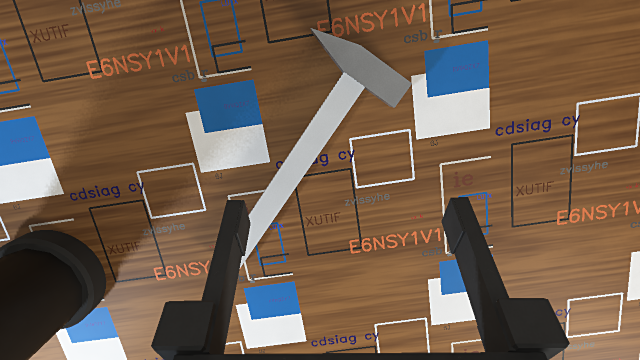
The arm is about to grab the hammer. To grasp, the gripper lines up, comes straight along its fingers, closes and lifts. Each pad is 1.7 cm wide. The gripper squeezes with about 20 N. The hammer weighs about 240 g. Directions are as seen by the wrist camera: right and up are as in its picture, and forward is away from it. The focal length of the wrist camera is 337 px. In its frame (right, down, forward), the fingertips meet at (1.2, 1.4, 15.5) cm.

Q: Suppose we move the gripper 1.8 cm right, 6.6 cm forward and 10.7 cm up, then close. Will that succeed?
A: No.

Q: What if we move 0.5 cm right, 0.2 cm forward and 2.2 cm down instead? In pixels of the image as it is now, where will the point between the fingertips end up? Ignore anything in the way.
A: (356, 256)

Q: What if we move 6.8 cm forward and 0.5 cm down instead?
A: (338, 209)

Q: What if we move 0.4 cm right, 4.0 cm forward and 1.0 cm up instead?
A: (346, 187)

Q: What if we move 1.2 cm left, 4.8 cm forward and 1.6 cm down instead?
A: (320, 229)

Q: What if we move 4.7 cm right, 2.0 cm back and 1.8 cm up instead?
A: (468, 169)

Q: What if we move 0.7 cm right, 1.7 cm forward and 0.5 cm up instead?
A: (356, 197)

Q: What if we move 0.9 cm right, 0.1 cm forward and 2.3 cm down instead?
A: (366, 260)

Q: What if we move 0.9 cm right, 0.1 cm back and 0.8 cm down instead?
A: (366, 227)
